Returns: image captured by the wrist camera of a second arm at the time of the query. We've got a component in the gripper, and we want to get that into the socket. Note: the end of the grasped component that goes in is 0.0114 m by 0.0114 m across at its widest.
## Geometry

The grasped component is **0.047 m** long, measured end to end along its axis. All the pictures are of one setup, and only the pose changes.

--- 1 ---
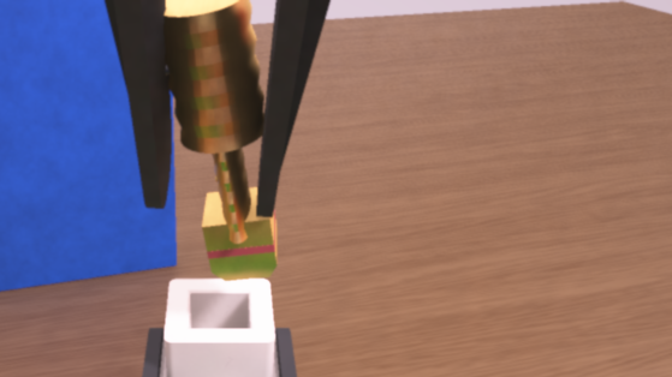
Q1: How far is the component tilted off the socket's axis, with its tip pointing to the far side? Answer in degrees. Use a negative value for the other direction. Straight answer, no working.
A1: 1
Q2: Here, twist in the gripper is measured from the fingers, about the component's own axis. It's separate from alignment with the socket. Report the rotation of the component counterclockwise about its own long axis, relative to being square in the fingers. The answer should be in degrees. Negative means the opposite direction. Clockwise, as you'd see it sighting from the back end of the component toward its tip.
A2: 0
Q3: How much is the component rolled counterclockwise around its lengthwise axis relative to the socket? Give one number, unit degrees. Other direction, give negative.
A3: -4
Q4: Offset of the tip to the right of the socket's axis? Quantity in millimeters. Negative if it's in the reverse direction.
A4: 5.2
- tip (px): (248, 266)
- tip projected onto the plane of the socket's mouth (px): (246, 315)

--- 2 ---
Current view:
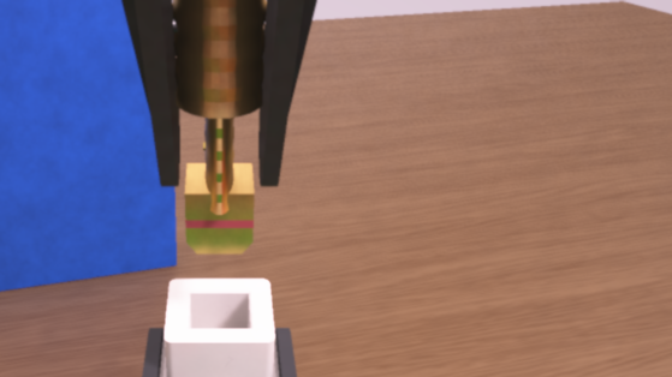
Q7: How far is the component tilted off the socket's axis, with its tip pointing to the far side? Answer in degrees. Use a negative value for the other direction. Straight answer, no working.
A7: 0
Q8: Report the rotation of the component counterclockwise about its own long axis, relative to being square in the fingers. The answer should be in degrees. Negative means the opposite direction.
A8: 0
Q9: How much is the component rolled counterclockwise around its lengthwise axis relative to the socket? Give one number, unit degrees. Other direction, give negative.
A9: 0
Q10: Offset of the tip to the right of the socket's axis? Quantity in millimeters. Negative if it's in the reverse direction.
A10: 0.0
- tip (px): (219, 242)
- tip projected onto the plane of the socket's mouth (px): (219, 308)

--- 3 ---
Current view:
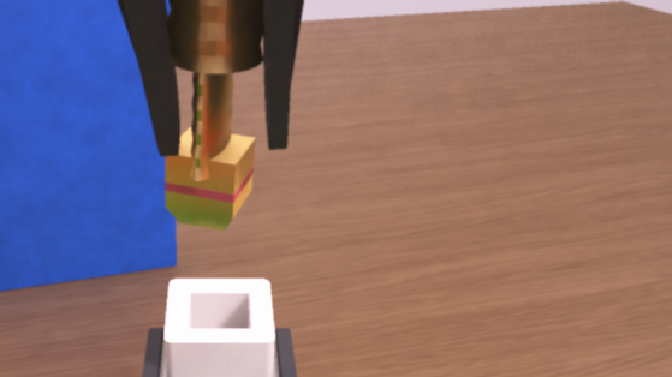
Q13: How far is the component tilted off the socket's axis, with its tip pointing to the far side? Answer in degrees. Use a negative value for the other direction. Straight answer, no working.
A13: -2
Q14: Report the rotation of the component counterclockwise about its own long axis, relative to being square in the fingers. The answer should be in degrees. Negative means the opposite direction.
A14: -17
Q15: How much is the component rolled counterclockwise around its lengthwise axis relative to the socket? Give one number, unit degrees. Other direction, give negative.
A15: -18
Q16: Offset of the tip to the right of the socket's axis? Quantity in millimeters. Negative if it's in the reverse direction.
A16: -1.8
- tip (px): (209, 216)
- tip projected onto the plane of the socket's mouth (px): (210, 323)

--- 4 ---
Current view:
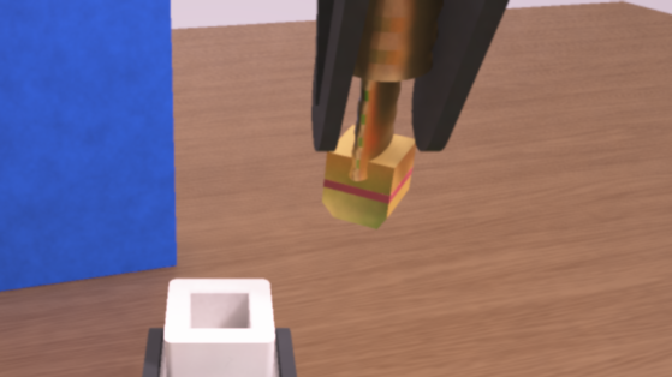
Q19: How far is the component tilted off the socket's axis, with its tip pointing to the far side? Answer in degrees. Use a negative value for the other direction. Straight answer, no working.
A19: 2
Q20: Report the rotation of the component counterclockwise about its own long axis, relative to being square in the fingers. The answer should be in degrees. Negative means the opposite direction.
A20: -29
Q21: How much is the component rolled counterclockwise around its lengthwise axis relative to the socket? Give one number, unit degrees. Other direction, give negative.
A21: -29
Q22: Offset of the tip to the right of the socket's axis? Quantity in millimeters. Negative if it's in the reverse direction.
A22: 25.0
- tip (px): (363, 212)
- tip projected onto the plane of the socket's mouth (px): (350, 310)

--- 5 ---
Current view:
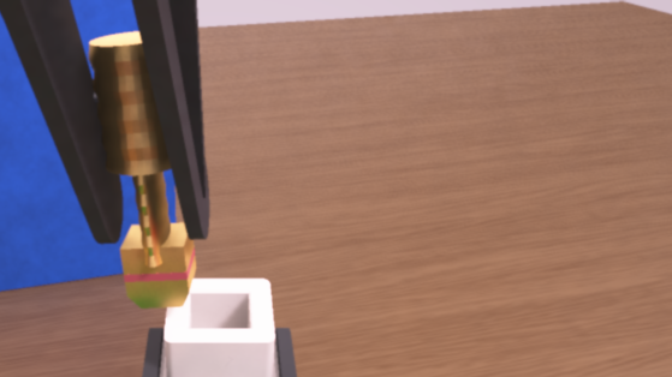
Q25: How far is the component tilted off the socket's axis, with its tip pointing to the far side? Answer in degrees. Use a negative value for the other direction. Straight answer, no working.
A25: -9
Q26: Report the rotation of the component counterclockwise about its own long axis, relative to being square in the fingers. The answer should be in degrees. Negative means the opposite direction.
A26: 0
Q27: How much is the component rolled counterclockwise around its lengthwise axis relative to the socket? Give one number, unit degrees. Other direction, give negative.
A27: -4
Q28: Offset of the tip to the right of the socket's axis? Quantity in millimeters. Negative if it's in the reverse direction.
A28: -10.3
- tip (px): (165, 298)
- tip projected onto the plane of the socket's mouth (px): (165, 309)

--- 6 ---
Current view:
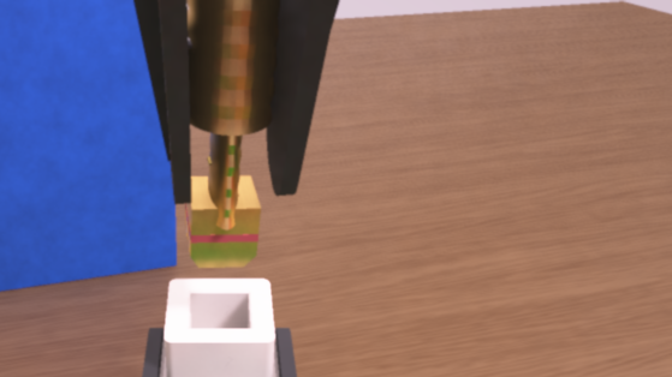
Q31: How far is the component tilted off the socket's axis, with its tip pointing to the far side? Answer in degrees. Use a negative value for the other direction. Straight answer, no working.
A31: 1
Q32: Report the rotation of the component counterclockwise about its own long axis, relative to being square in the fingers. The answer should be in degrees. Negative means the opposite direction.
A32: 0
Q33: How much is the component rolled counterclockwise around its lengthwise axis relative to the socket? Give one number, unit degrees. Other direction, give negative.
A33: 7
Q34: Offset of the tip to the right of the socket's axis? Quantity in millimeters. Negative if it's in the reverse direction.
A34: -0.1
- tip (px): (218, 255)
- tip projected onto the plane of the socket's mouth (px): (218, 313)

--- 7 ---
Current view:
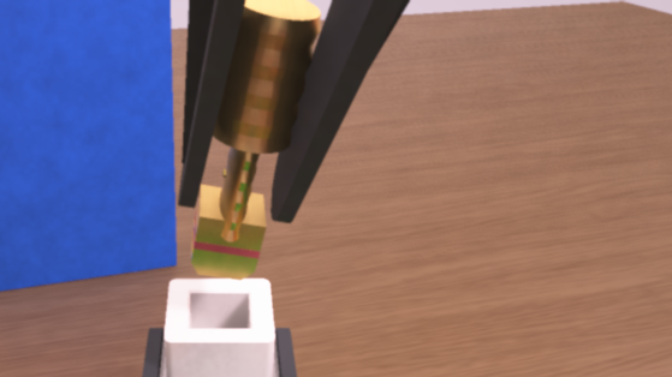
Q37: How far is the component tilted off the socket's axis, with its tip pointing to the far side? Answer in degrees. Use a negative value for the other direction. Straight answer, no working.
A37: 0
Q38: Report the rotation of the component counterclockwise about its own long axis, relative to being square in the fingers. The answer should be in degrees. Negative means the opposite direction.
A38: 0
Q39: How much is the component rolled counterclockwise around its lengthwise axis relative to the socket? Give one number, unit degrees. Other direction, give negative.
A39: 0
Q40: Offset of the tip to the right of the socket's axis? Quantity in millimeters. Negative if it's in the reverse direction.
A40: 0.0
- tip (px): (219, 265)
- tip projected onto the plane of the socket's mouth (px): (219, 308)

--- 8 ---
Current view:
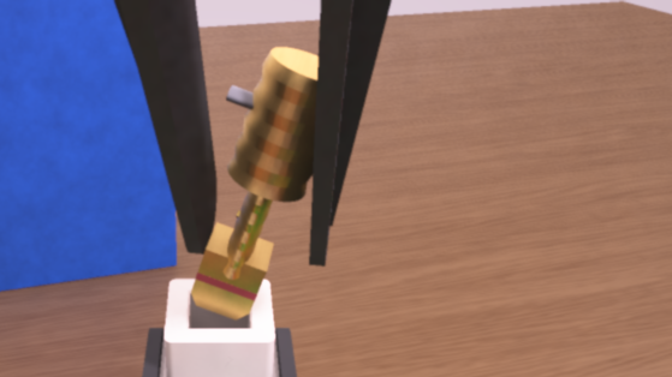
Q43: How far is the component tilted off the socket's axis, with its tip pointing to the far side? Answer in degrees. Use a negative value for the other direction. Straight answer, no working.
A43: -2
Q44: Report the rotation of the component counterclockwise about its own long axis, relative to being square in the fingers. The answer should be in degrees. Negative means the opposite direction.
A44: 1
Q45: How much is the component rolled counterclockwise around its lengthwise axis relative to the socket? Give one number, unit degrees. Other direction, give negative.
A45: -10
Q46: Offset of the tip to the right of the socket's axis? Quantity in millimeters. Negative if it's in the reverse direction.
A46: 0.0
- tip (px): (219, 302)
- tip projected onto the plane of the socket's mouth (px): (219, 309)
